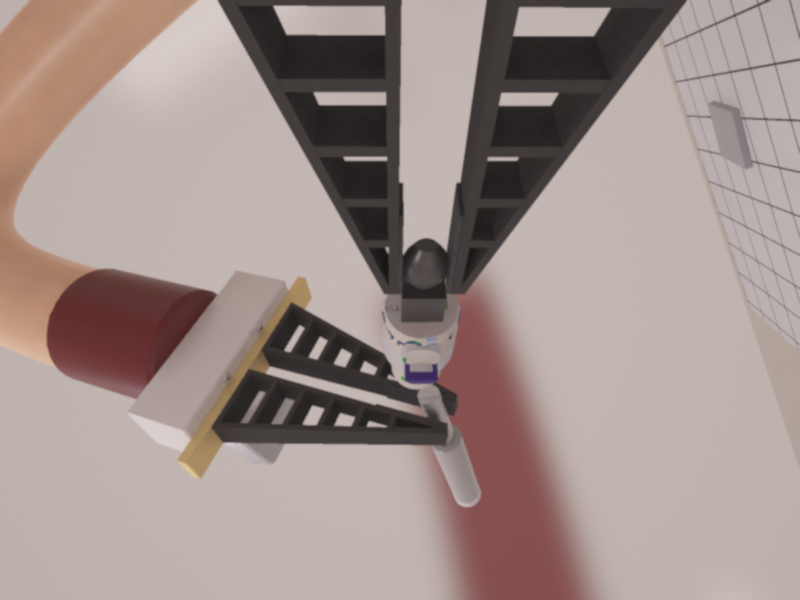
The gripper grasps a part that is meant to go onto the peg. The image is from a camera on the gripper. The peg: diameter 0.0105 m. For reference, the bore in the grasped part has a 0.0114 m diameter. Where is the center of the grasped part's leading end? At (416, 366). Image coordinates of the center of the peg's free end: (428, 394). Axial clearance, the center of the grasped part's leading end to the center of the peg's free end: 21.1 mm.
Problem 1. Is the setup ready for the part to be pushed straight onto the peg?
Not yet. Tilt the part's back end 11 degrees left and 13 degrees away from the camera, pivoting on its leading end. Shift the part 1 mm right and 2 mm toward the camera. Then push it straight on.

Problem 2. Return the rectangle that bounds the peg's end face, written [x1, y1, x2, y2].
[417, 384, 439, 404]

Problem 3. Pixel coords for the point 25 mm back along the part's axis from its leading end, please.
(418, 339)

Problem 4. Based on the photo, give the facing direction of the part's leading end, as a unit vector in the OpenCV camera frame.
[-0.01, 0.54, 0.84]

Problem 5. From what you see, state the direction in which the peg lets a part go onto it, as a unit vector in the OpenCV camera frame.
[0.24, 0.65, 0.72]

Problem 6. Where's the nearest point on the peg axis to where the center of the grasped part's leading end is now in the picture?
(418, 369)

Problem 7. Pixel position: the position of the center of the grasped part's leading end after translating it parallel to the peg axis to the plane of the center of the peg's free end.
(426, 391)

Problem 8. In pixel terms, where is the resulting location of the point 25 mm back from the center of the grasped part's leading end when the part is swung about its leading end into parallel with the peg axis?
(402, 332)
